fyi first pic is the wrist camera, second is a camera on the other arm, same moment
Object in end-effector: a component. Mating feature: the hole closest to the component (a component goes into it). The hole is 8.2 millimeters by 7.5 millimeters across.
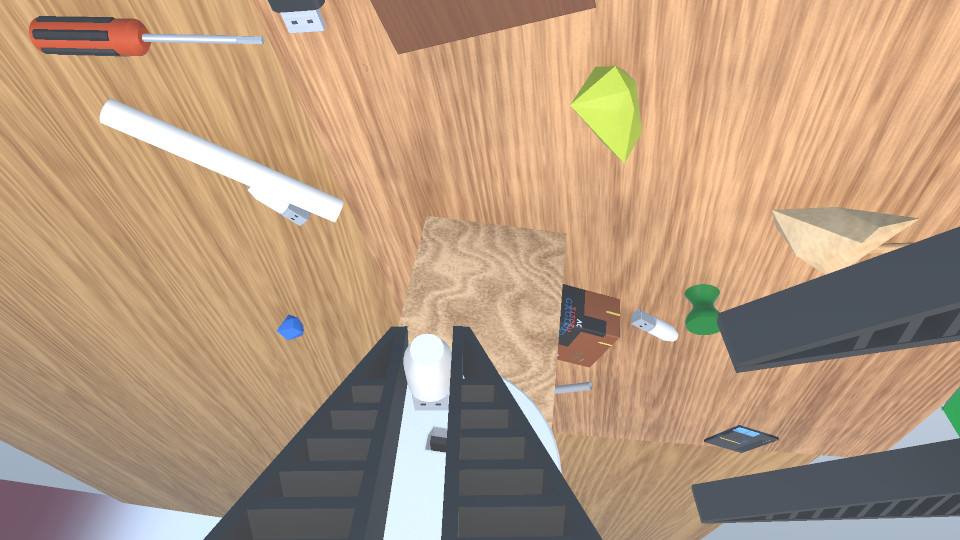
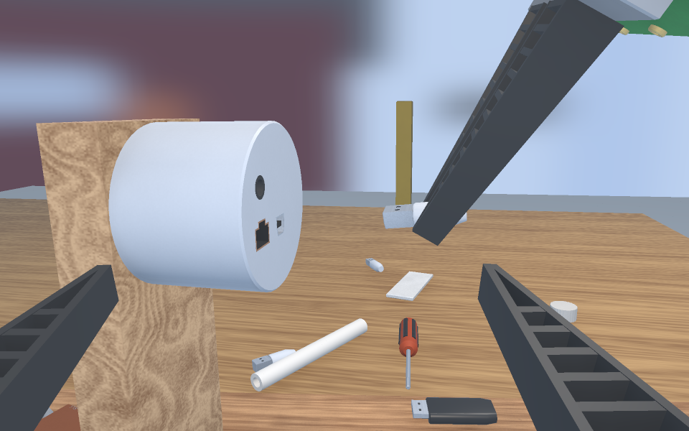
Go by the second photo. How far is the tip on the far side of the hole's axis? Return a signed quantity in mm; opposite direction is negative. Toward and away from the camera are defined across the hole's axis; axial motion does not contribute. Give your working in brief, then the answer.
The second photo: tip at (385,217), hole at (280,224)
The first photo: tip at (432,396), hole at (440,439)
Let g be the gap along the axis, d the offset away from the second photo's camera, and s the offset downward in the second photo
s ≈ -4.5 mm
In the second photo it looks 41.8 mm out along the axis: 0.94 g + 0.35 d = 41.8
In the first photo it looks -1.0 mm across the axis (right is positive): -0.87 d + 0.49 s = -1.0
Solving: g = 45.0 mm, d = -1.4 mm
=> -1.4
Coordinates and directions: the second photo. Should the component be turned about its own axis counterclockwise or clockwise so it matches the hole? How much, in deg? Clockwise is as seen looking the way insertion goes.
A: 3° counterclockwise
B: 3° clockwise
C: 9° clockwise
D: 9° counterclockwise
C
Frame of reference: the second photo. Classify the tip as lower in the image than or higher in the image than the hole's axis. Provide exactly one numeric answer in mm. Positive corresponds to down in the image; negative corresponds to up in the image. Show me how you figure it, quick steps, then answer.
Tip at (385,217), hole at (280,224)
Gap along the axis ≈ 45.1 mm
Pushed straight in, it lands at (279,214)
Its miss has a component of 10.7 px up in the image
Scale that way ≈ 2.35 px/mm
Offset = 10.7 / 2.35 = 4.6 mm
=> -4.6
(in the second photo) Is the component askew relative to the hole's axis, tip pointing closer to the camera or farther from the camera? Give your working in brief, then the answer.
If it were straight, the component would be seen about 82° from end-on
It's seen about 79° from end-on
Its rear end leans 82 - 79 = 3° closer to the camera, so its tip points farther from the camera
=> farther
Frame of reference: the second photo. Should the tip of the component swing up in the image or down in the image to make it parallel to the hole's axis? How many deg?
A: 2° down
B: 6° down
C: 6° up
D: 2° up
C
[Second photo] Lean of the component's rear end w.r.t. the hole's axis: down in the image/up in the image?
up
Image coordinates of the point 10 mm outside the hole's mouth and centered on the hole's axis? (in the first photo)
(439,428)
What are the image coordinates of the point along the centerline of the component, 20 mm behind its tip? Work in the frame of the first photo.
(429,369)
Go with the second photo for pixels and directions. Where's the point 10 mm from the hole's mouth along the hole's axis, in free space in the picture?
(302,225)
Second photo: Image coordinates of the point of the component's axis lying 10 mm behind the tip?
(409,216)
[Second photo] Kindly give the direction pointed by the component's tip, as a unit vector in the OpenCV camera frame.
[-0.96, 0.07, 0.28]
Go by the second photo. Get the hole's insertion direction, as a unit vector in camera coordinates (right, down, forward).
[-0.97, -0.03, 0.22]
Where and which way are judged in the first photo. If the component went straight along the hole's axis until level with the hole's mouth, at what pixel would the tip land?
(438,454)
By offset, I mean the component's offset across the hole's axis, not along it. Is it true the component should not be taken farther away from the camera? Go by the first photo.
No
